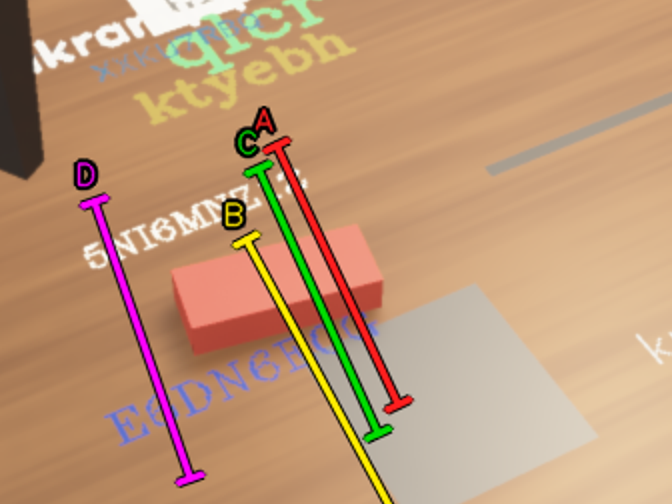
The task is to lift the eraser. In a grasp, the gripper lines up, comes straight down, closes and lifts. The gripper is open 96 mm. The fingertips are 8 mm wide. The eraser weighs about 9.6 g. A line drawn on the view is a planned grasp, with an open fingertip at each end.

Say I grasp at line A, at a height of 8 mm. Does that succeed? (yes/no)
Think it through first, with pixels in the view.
Open fingertips: (276, 145) and (398, 404)
Way in: clear.
The fingers overlap it by 3 mm from their tips.
Width at the pads: 20 mm
Once gripped, the pads press on it head-on.
Weight: about 9.6 g
Center of mass: (277, 288), 16 mm horizontally from the middle of where it's gripped
The pads can hold that.
Answer: yes
